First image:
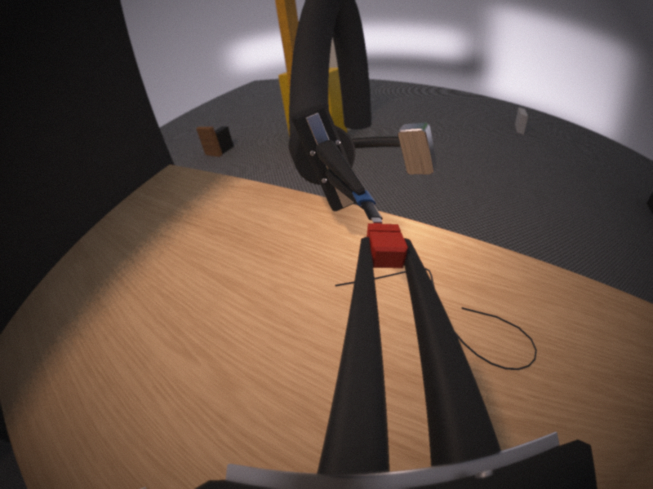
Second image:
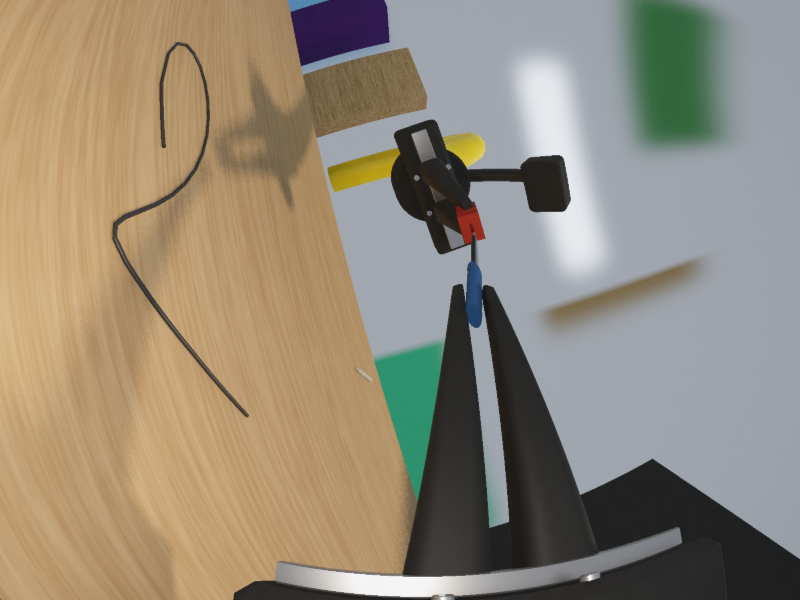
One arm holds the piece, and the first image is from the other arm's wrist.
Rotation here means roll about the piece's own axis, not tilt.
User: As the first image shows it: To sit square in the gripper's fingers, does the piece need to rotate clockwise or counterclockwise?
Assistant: counterclockwise

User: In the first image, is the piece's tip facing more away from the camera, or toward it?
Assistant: toward
